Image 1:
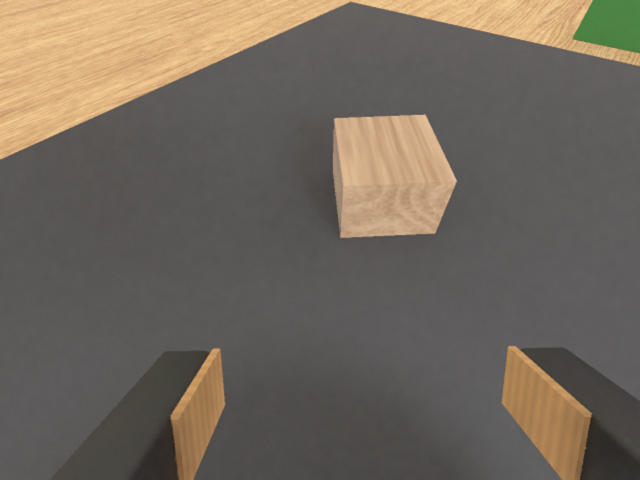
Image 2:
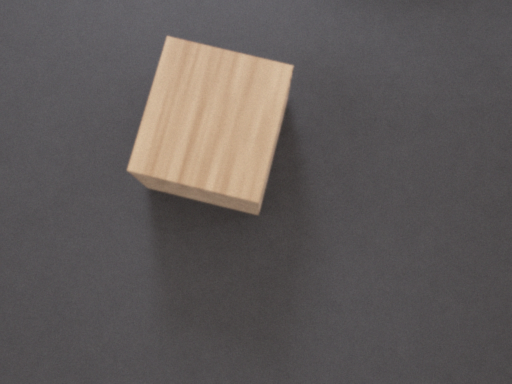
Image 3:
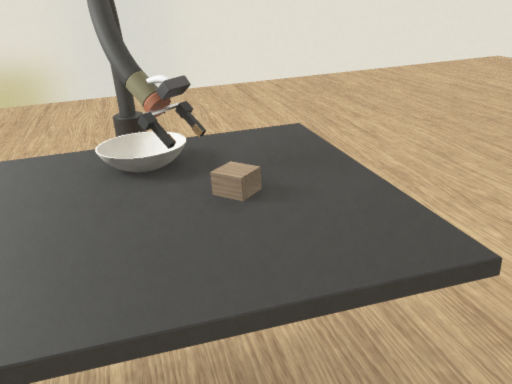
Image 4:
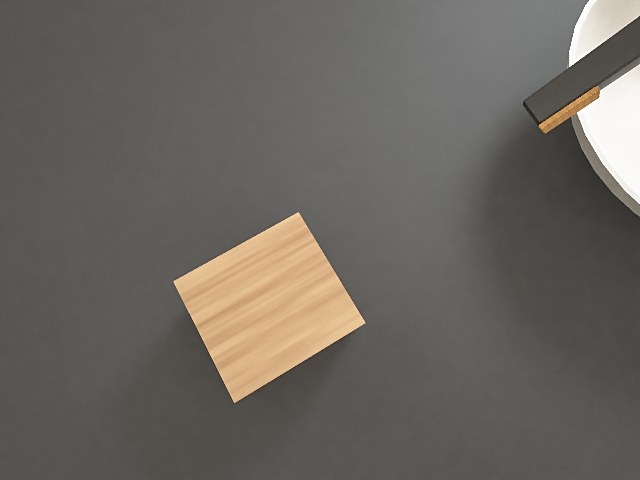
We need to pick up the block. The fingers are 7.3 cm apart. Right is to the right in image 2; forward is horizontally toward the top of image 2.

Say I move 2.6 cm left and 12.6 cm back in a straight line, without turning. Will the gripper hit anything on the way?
No
